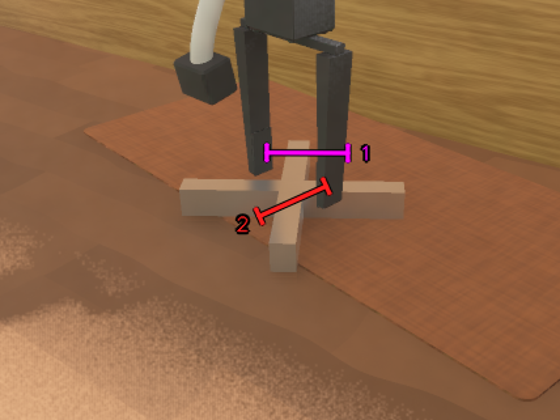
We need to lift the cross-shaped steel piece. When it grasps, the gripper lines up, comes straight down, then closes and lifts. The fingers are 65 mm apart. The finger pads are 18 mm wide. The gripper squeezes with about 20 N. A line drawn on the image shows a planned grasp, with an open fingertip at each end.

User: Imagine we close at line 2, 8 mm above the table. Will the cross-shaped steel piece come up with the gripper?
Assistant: Yes
